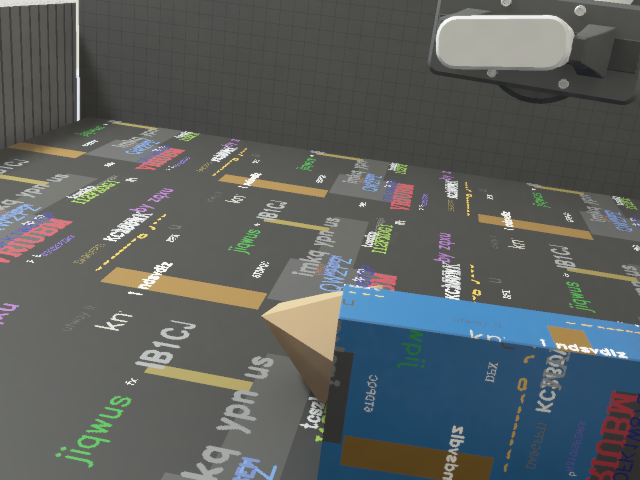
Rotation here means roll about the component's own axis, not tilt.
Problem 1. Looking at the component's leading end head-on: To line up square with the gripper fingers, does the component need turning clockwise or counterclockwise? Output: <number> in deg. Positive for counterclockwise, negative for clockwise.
-8

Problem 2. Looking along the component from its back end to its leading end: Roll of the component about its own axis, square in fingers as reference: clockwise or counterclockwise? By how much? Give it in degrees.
8° clockwise

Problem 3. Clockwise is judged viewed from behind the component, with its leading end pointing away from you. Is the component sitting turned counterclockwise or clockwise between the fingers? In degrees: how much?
8° clockwise

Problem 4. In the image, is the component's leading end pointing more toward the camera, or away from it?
toward
